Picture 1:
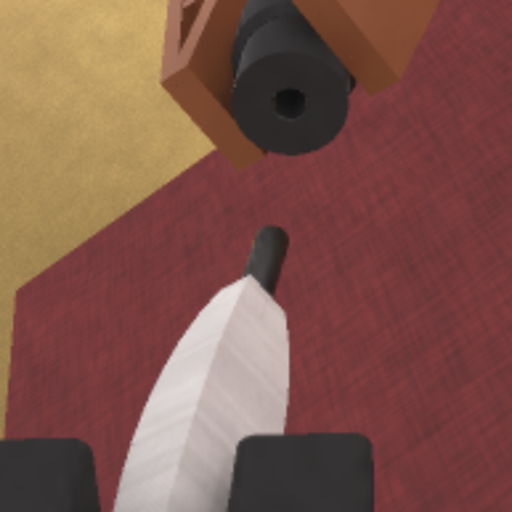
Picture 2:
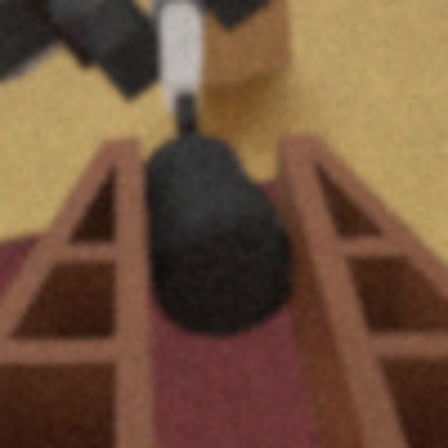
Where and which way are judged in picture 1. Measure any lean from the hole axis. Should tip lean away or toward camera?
away

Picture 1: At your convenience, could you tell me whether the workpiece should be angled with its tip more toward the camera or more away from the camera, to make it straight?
Away

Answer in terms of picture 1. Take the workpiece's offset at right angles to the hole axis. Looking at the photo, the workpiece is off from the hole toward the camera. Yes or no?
No

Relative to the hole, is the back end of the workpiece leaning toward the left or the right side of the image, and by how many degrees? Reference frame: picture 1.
Toward the left side, 6 degrees

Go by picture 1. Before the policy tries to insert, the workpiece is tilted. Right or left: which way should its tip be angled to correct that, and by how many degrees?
Left, 6 degrees
